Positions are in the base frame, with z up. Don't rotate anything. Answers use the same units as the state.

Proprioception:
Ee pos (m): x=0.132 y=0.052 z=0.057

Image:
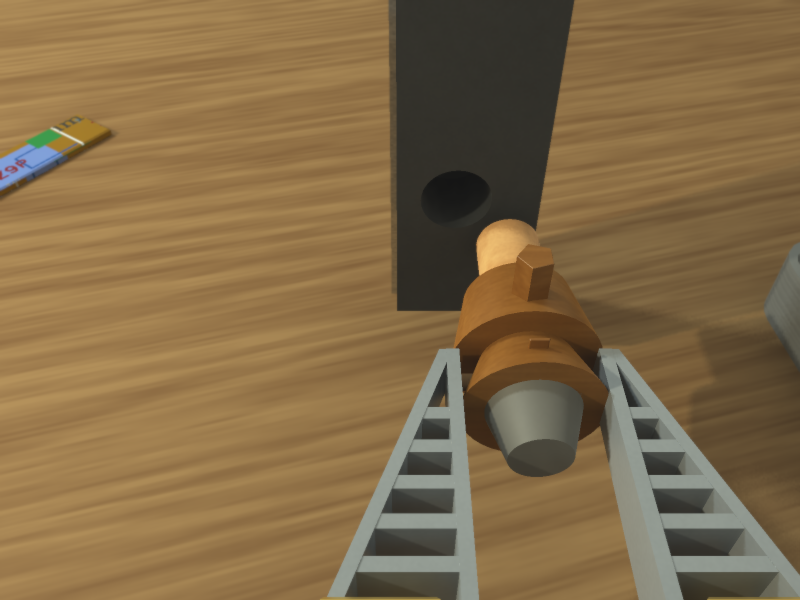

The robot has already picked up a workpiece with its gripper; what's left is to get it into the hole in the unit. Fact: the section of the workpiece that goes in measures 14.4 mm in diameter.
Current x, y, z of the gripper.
x=0.132 y=0.052 z=0.057

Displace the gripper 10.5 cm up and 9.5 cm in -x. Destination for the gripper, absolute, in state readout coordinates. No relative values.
x=0.037 y=0.052 z=0.162
